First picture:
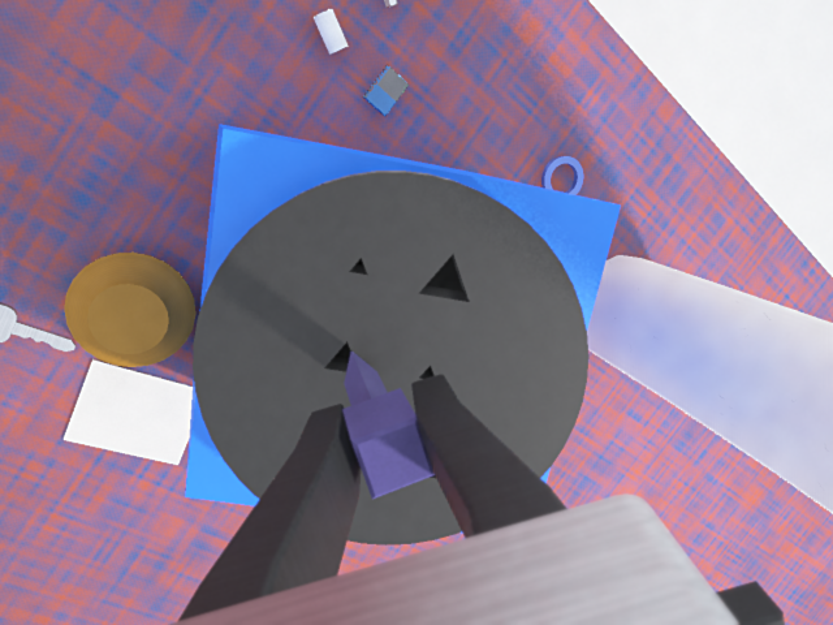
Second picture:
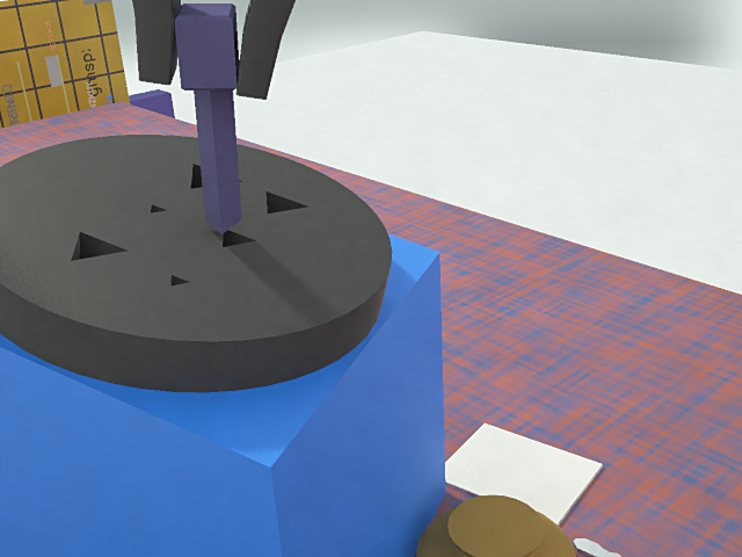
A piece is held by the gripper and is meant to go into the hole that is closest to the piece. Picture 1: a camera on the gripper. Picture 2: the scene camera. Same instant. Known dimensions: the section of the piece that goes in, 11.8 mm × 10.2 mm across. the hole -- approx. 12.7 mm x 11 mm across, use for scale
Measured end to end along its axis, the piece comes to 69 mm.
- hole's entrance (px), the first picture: (343, 361)
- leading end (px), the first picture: (357, 368)
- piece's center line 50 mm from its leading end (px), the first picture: (381, 427)
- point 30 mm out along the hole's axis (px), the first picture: (337, 395)
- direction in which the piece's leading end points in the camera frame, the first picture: [-0.22, -0.22, 0.95]
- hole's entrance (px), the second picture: (234, 238)
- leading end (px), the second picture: (223, 225)
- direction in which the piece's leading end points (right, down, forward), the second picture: [-0.02, 0.86, 0.51]
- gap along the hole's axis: 3 mm
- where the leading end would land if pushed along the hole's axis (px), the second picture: (222, 232)
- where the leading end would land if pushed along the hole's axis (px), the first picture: (357, 365)

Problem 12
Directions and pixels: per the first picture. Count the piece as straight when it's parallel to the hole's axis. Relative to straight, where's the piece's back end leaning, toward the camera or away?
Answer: It's leaning toward the camera.

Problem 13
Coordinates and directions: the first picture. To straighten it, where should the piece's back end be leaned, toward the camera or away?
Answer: It should be leaned away from the camera.

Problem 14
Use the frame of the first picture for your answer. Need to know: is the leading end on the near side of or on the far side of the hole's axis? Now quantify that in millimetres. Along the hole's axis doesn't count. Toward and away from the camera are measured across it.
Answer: far side, 1 mm

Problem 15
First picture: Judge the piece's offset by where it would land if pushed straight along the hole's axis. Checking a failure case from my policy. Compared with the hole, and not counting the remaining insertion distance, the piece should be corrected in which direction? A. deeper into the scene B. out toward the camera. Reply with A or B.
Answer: B

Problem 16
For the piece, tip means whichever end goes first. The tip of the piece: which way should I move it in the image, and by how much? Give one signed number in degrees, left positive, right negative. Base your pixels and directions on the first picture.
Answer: -9°

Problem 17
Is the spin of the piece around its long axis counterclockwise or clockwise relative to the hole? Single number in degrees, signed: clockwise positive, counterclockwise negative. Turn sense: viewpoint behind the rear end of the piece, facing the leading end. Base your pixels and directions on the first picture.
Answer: -27

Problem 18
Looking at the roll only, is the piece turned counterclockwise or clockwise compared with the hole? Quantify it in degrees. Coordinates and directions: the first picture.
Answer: counterclockwise, 27 degrees

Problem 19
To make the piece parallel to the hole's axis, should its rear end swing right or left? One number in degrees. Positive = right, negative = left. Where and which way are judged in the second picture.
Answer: 10
